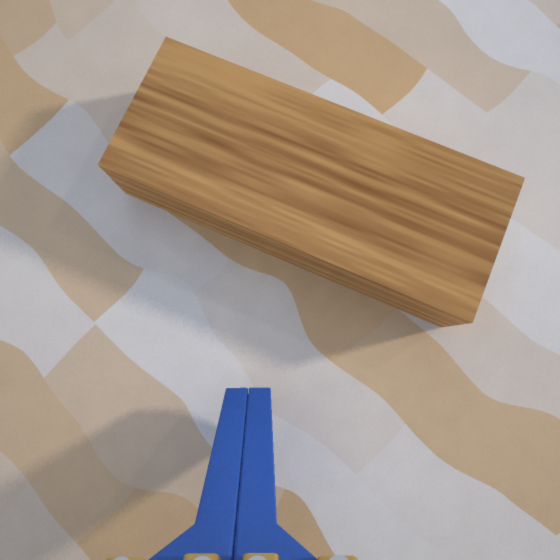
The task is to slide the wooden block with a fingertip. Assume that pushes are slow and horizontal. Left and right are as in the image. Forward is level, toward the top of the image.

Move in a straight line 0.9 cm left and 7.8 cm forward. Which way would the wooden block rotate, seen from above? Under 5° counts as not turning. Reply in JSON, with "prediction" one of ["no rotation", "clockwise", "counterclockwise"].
{"prediction": "clockwise"}

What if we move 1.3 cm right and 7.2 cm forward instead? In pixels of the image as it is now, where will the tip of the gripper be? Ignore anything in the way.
[290, 184]

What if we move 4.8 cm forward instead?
[251, 252]

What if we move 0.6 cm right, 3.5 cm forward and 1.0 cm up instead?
[267, 288]

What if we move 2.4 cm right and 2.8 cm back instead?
[330, 509]
